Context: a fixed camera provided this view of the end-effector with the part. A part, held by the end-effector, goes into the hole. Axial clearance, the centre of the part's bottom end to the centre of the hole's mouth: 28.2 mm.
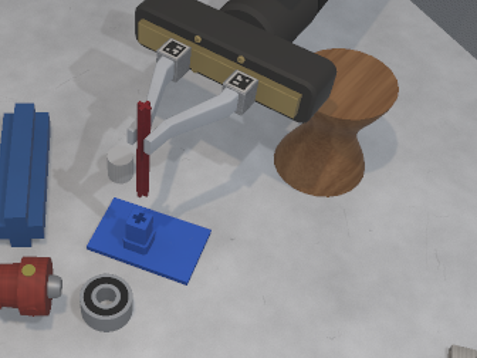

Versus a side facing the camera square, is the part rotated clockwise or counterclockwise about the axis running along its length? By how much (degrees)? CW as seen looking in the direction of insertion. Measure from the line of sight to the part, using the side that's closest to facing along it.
Can't tell exactly from this view: somewhere between 47.0° clockwise and 13.0° clockwise. I'd look again from closer, or from another side.
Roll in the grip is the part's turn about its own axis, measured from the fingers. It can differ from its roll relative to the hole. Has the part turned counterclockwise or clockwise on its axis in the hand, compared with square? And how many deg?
Can't tell exactly from this view: somewhere between 15.0° clockwise and 19.0° counterclockwise. A closer look or another angle would help.
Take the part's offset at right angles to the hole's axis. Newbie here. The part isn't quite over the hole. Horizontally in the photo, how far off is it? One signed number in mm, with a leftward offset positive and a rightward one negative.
-1.7 mm
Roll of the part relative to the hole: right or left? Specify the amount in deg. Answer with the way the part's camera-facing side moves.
Unclear from this view: probably between 24.0° left and 11.0° right. I'd look again from closer, or from another side.
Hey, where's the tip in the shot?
[142, 193]
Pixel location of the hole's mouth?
[139, 218]
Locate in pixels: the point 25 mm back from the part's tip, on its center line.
[142, 169]
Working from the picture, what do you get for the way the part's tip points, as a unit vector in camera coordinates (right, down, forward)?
[0.03, 0.55, 0.83]
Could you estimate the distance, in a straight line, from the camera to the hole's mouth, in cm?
50.8 cm
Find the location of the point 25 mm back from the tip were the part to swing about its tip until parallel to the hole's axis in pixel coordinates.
[142, 169]
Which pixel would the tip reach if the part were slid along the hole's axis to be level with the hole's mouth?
[141, 217]
